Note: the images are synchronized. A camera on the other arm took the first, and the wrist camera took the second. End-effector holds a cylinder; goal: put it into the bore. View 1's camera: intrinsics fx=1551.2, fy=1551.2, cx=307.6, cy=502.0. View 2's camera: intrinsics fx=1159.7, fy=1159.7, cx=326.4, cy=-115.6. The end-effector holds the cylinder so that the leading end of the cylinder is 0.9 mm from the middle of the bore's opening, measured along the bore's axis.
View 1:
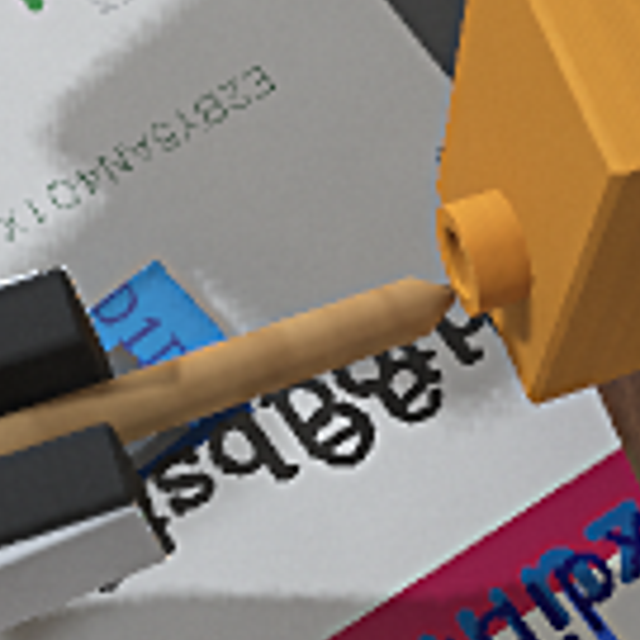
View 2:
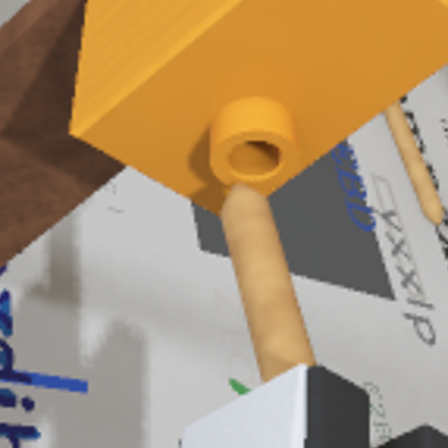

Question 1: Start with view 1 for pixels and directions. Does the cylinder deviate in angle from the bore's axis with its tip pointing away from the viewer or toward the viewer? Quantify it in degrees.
11 deg away
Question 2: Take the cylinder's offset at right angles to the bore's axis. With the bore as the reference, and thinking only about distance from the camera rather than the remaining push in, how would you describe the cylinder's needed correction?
Closer to the camera
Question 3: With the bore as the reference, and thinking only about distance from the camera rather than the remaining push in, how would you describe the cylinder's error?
Further from the camera than the target
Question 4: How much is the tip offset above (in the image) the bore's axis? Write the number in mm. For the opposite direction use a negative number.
-3
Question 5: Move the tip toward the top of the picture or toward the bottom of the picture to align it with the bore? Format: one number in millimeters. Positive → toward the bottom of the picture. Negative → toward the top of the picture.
-3
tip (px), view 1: (449, 296)
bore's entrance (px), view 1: (456, 262)
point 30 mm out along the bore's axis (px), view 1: (171, 356)
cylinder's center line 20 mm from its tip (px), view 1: (273, 357)
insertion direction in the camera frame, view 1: [0.94, -0.32, 0.11]
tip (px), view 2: (239, 188)
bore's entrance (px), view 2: (254, 161)
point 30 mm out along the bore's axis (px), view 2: (263, 376)
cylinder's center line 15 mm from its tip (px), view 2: (264, 280)
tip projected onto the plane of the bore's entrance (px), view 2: (238, 183)
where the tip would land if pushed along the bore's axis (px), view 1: (457, 293)
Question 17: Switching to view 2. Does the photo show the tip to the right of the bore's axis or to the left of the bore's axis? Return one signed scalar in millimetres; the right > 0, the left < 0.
-2
